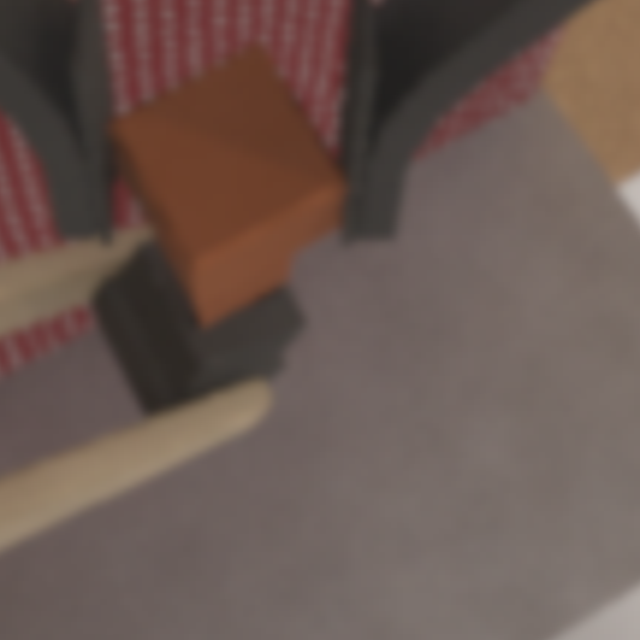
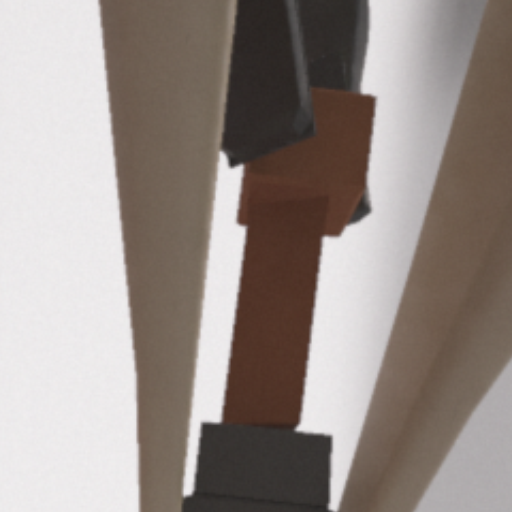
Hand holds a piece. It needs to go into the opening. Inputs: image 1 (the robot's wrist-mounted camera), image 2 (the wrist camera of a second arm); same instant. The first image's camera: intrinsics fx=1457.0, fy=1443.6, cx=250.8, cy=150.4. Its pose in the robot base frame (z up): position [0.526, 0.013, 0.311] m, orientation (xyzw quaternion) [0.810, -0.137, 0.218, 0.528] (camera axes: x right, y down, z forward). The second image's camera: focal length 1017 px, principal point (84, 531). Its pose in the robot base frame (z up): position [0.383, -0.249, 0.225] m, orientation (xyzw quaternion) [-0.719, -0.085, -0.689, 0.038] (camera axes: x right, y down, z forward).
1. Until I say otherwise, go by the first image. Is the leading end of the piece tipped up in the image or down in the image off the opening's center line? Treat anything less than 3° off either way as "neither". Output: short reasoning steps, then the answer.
Leading end at (231, 278)
50 mm back along its center line: (227, 179)
If it were straight, that would be at (353, 119)
The difference has a component of 66.3 px down in the image
At about 7.12 px/mm, that's 66.3 / 7.12 = 9.3 mm
Its back end leans asin(9.3 / 50) = 11° that way, so its leading end points up in the image
=> up

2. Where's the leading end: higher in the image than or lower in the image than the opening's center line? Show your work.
Leading end at (231, 278), opening at (224, 283)
Gap along the axis ≈ 5.3 mm
Pushed straight in, it lands at (221, 292)
Its miss has a component of 9.6 px down in the image
Scale that way ≈ 5.87 px/mm
Offset = 9.6 / 5.87 = 1.6 mm
=> lower

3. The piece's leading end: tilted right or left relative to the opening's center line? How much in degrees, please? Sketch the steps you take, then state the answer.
Leading end at (231, 278)
50 mm back along its center line: (227, 179)
If it were straight, that would be at (353, 119)
The difference has a component of 119.2 px left
At about 7.89 px/mm, that's 119.2 / 7.89 = 15.1 mm
Its back end leans asin(15.1 / 50) = 18° that way, so its leading end points right
=> right, 18°

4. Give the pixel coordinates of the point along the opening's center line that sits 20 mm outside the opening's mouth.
(265, 228)

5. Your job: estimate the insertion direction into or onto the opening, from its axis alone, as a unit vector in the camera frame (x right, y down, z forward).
[-0.31, 0.47, 0.83]

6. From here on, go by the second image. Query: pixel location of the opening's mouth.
(259, 457)

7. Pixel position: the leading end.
(269, 429)

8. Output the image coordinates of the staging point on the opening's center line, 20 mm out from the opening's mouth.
(267, 368)

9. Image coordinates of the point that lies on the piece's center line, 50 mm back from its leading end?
(301, 169)

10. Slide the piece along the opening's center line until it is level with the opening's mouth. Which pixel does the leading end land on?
(267, 454)
